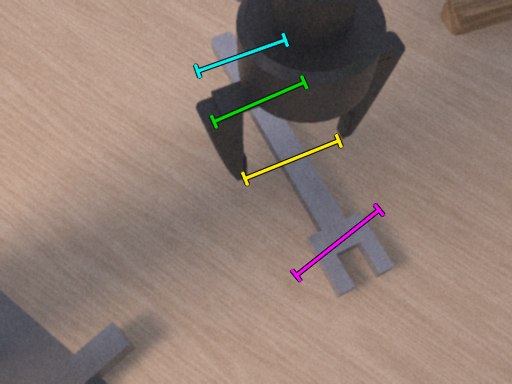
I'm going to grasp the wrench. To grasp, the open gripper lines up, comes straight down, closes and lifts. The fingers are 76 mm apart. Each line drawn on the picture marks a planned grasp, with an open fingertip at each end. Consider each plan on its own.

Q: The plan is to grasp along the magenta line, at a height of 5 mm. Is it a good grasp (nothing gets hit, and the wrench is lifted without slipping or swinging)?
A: No.

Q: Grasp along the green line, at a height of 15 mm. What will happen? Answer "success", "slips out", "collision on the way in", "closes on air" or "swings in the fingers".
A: closes on air

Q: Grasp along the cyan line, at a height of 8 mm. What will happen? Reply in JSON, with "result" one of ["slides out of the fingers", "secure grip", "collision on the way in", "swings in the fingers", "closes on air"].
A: {"result": "swings in the fingers"}
